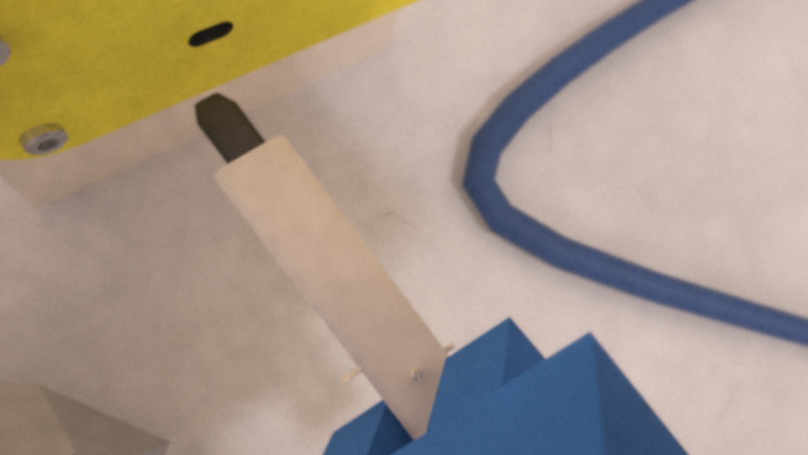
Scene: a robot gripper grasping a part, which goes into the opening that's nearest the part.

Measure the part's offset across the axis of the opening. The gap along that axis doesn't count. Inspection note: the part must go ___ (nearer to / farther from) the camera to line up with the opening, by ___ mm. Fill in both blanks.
Farther from, 1 mm
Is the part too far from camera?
No
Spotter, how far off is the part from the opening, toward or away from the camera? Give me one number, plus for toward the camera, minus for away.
+1 mm
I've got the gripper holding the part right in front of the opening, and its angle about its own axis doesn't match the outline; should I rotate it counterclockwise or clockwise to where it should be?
Rotate it 9° clockwise.
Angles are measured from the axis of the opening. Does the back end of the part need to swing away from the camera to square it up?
Yes
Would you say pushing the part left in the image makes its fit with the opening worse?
Yes
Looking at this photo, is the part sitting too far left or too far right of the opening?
It's sitting too far left.
